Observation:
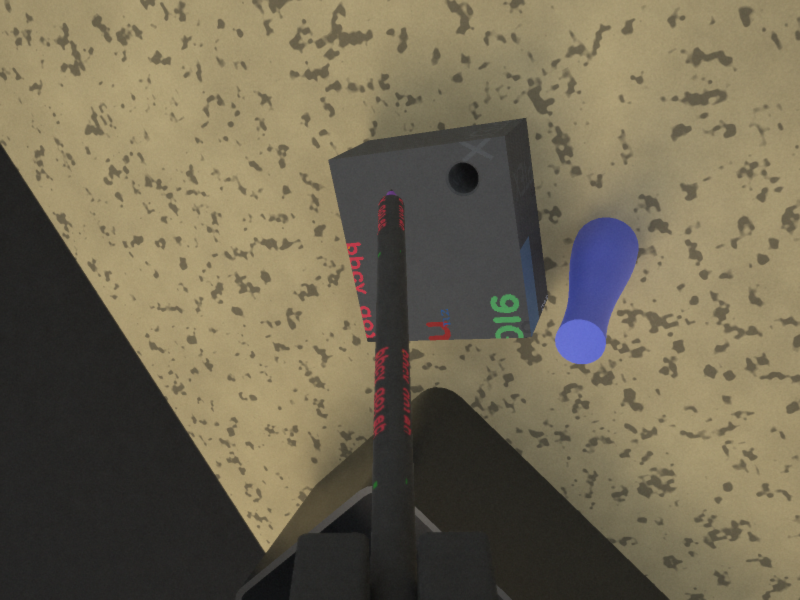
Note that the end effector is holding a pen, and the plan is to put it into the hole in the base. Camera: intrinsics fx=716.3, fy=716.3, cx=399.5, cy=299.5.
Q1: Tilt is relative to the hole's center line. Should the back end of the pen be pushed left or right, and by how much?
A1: Left, 20°
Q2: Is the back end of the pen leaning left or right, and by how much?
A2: Right, 20°
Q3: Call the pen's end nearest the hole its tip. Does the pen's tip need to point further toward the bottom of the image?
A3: Yes
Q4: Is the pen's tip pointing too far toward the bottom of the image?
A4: No
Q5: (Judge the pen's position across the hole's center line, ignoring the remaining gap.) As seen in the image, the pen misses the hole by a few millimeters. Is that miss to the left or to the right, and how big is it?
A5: To the left, 16 mm
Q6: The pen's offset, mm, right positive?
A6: -16 mm
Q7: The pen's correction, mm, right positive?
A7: 16 mm
